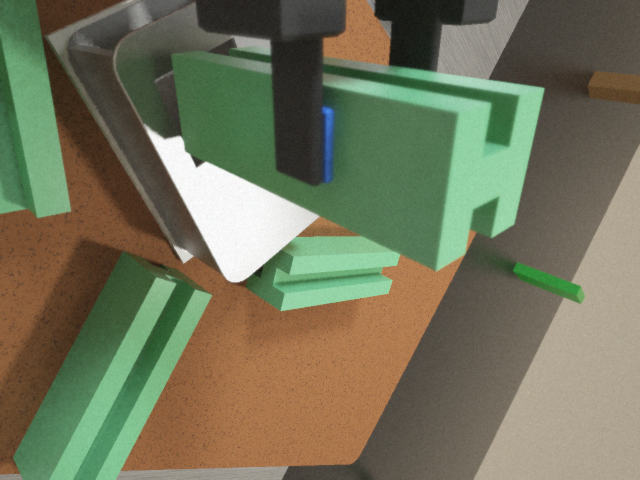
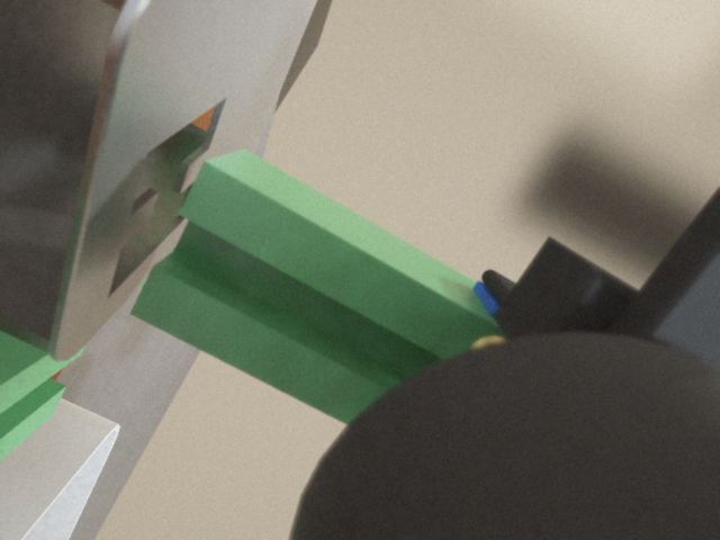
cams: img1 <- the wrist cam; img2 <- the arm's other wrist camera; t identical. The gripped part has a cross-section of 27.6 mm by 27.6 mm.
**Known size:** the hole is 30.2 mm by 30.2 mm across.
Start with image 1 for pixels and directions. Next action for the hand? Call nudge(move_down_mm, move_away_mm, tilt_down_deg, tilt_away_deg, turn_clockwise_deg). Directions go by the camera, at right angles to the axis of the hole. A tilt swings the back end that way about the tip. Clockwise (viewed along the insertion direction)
nudge(2.1, 2.9, -1, 1, -19)

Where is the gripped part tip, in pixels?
[219, 98]

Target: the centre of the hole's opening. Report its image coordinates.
[214, 104]

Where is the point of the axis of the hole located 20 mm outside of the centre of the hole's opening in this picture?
[252, 114]

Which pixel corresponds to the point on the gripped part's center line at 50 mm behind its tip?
[334, 132]

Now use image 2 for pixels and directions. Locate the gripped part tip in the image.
[193, 222]

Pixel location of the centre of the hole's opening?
[170, 193]

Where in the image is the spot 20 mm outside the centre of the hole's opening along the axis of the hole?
[269, 244]

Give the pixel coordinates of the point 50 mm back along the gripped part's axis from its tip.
[431, 352]

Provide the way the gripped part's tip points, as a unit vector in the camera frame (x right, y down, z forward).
[-0.86, -0.48, -0.14]

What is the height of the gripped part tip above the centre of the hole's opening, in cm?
0.6 cm

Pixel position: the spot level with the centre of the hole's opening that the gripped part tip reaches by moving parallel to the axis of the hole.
[159, 205]

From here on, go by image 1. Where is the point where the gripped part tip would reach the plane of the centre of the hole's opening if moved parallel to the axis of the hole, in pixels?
[208, 95]
